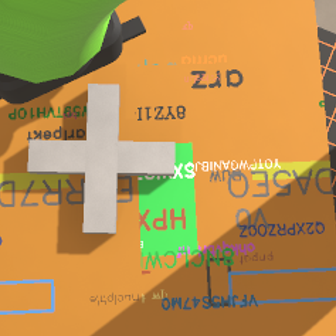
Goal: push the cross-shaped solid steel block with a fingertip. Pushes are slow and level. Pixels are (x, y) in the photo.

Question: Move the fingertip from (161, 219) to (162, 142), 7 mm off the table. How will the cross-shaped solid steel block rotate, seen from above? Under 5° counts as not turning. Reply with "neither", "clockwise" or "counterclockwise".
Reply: counterclockwise
